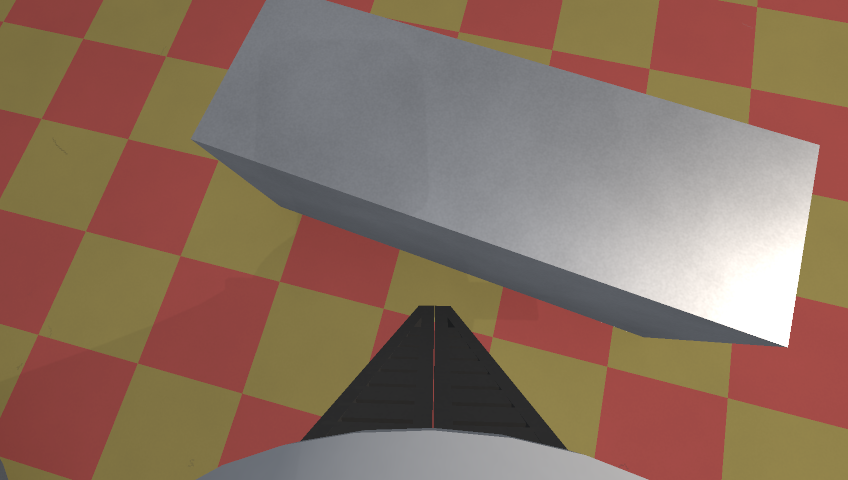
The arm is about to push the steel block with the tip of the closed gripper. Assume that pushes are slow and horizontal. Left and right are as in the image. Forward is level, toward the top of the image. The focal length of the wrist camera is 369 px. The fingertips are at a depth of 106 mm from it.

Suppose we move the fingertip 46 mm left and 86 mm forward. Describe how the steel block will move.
It slides, and turns clockwise by about 25° (seen from above).
